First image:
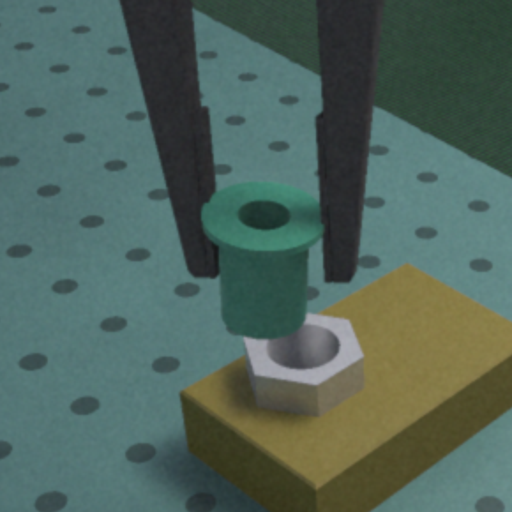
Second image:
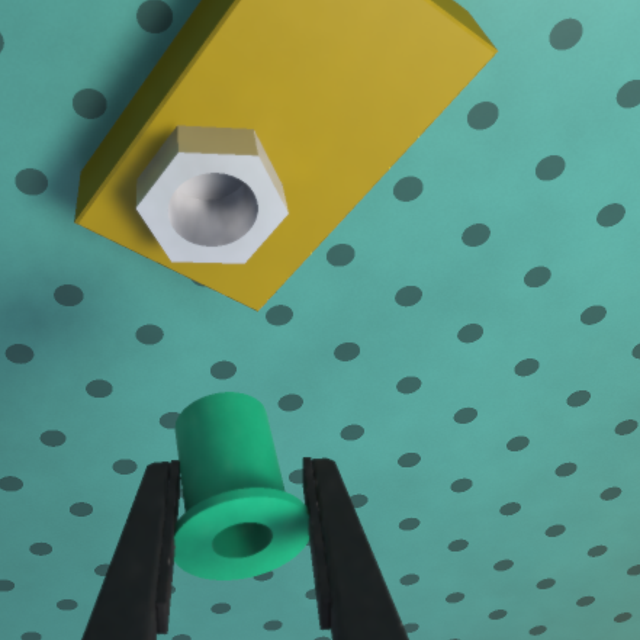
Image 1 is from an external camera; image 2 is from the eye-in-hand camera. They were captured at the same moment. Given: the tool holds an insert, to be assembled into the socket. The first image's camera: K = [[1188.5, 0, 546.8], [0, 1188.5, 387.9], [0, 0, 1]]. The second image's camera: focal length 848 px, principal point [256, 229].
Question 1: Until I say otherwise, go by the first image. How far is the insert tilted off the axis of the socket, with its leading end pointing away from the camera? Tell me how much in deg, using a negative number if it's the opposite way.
+2.5
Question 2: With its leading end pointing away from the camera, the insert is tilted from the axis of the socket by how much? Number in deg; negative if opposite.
+2.5
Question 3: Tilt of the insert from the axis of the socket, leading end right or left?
Left
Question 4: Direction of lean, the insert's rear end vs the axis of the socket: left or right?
Right
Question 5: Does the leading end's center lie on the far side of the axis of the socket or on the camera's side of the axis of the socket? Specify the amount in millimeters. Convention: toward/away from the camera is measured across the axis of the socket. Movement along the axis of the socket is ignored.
Camera's side, 30 mm
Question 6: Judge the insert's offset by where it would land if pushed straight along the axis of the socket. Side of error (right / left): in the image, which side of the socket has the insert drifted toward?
Left
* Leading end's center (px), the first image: [264, 312]
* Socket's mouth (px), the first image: [303, 346]
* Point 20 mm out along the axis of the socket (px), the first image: [299, 288]
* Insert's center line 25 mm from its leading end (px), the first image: [264, 227]
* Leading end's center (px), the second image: [221, 423]
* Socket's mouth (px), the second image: [213, 210]
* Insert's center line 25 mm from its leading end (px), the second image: [239, 524]
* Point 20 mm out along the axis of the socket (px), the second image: [218, 265]
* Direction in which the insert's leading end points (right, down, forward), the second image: [-0.17, -0.61, 0.78]
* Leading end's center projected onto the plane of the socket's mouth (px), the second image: [212, 314]
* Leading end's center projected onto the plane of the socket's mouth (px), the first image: [274, 420]
